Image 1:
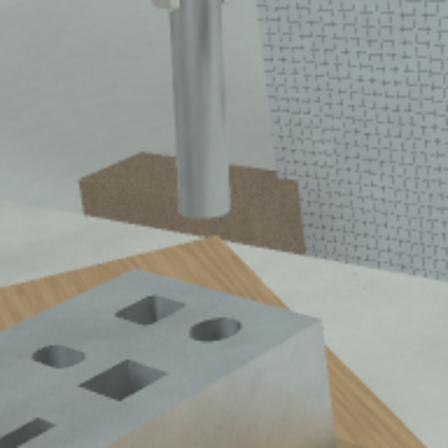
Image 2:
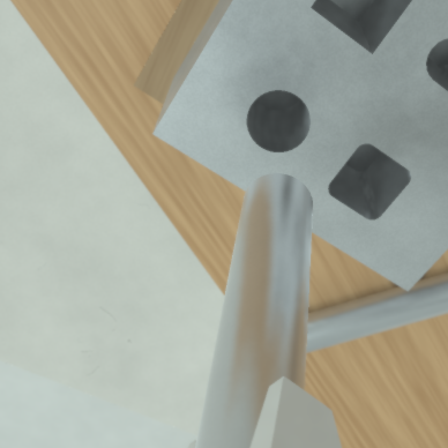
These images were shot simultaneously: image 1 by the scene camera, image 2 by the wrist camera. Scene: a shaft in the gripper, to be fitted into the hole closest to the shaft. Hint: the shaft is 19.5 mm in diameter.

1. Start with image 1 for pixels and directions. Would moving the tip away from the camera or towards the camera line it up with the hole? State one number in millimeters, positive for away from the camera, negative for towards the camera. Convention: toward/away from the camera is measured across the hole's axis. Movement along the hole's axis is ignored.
-6.2

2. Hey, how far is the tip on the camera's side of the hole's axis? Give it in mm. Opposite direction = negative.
-6.2

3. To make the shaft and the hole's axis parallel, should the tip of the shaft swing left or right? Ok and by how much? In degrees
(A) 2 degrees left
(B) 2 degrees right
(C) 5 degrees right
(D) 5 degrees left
C

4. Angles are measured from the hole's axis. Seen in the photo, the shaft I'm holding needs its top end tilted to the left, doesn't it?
Yes

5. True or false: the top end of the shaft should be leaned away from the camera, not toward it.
False

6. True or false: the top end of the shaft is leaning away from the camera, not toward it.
True
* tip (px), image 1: (204, 210)
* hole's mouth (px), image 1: (215, 329)
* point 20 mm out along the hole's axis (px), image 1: (208, 282)
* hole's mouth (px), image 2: (278, 122)
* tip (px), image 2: (278, 204)
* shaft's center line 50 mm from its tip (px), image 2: (264, 320)
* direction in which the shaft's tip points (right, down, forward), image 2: [0.05, -0.64, 0.76]
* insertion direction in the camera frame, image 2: [-0.02, -0.59, 0.81]
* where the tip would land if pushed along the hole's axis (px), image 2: (277, 141)
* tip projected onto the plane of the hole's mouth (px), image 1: (219, 322)

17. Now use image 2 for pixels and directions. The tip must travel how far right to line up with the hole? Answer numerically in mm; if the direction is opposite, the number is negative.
+0.6
